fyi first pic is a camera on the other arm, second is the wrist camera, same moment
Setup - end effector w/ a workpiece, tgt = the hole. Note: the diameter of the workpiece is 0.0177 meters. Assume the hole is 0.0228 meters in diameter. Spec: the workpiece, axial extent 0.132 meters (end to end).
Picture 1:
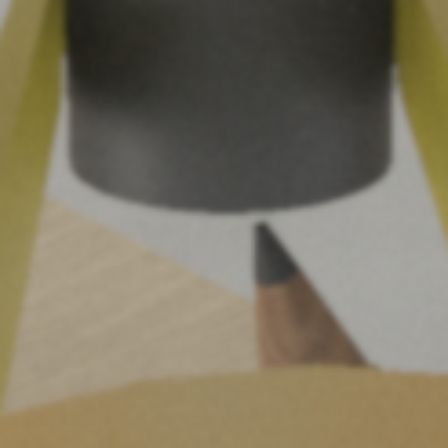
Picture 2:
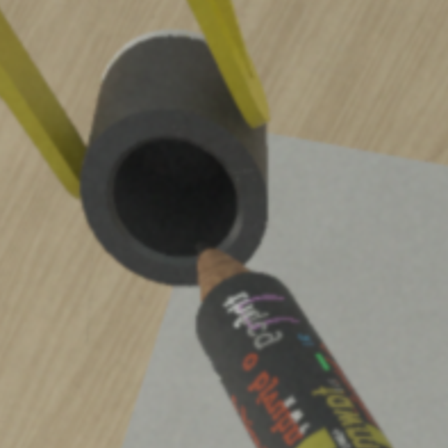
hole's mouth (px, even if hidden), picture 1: [229, 154]
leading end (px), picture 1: [260, 225]
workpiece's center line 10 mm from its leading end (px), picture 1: [286, 300]
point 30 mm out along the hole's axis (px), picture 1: [231, 412]
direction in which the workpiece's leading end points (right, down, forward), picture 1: [-0.31, -0.89, -0.34]
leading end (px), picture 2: [201, 245]
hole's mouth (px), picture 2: [175, 204]
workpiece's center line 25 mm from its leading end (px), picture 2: [245, 319]
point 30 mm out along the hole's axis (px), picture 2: [167, 293]
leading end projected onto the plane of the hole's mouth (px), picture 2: [203, 218]
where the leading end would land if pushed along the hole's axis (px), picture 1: [260, 141]

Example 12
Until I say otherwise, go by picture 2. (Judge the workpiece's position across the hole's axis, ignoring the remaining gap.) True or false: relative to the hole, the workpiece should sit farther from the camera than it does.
False

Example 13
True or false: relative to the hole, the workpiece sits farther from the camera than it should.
True

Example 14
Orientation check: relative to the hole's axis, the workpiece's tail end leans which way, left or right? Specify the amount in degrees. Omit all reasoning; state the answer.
right, 19 deg
